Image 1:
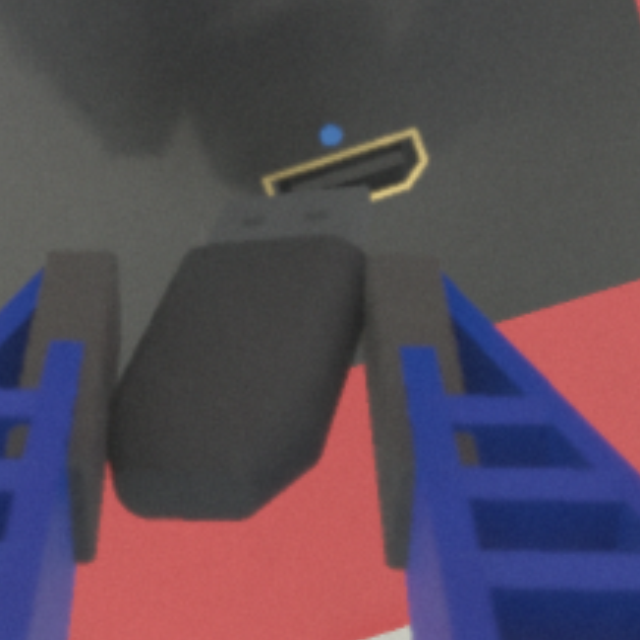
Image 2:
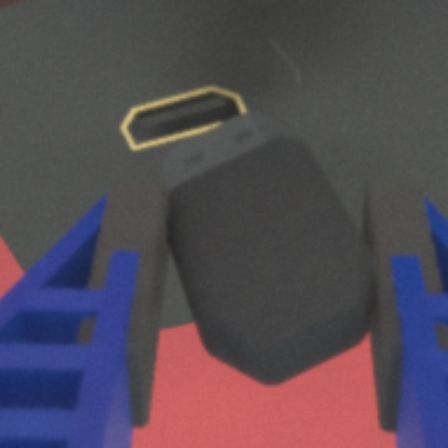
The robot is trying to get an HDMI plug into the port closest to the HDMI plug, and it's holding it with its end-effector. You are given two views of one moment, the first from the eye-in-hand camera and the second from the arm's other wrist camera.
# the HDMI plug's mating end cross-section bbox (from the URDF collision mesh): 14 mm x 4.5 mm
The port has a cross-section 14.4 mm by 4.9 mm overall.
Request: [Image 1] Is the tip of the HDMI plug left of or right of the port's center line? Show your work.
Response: Tip at (304, 210), port at (348, 178)
Gap along the axis ≈ 5.0 mm
Pushed straight in, it lands at (300, 181)
Its miss has a component of 47.5 px left
Scale that way ≈ 10.39 px/mm
Offset = 47.5 / 10.39 = 4.6 mm
Final answer: left
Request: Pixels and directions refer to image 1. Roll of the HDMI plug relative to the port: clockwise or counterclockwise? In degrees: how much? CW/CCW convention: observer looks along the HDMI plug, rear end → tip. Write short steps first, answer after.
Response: Across its tip, its midline runs from (236, 216) to (375, 203)
Matched to the port, that would run from (237, 218) to (374, 202)
So it's rolled about 2° clockwise
Final answer: clockwise, 2°
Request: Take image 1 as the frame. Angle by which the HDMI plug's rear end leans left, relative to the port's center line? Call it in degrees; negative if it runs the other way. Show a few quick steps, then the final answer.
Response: Tip at (304, 210)
30 mm back along its center line: (201, 452)
If it were straight, that would be at (331, 435)
The difference has a component of 133.3 px left
At about 13.45 px/mm, that's 133.3 / 13.45 = 9.9 mm
Its rear end leans asin(9.9 / 30) = 19° that way, so its tip points right
Final answer: 19
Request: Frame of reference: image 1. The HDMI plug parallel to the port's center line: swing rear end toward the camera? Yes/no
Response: yes
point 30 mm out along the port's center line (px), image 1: (386, 385)
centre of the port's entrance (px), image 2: (181, 116)
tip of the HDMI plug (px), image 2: (215, 141)
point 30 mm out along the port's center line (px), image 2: (151, 307)
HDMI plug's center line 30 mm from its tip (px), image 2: (295, 315)
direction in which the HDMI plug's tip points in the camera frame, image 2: [-0.26, -0.39, 0.88]
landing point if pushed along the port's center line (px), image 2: (218, 115)
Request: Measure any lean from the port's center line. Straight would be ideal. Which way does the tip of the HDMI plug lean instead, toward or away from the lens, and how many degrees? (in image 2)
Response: Away from the lens, 9°
